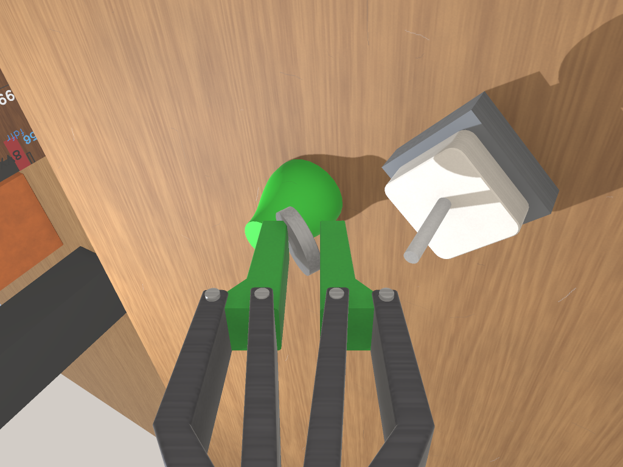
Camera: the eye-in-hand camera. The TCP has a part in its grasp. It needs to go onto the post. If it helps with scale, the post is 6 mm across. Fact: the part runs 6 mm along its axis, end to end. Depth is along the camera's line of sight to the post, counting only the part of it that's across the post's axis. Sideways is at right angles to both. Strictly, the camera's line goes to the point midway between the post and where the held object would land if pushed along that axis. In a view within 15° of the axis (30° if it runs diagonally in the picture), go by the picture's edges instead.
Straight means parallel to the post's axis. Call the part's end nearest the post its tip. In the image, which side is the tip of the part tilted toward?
Right

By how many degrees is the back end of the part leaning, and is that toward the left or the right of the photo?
25°, toward the left.

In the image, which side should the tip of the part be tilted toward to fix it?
Left

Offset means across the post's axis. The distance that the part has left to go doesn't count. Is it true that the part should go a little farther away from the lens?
No

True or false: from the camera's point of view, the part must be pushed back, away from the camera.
False

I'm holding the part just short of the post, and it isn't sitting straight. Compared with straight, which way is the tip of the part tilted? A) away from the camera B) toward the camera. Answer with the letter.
B

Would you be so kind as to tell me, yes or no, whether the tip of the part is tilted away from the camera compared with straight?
No

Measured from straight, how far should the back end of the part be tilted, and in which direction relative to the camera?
21°, toward the camera

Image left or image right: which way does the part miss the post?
Image left

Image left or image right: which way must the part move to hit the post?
Image right

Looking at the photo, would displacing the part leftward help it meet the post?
No
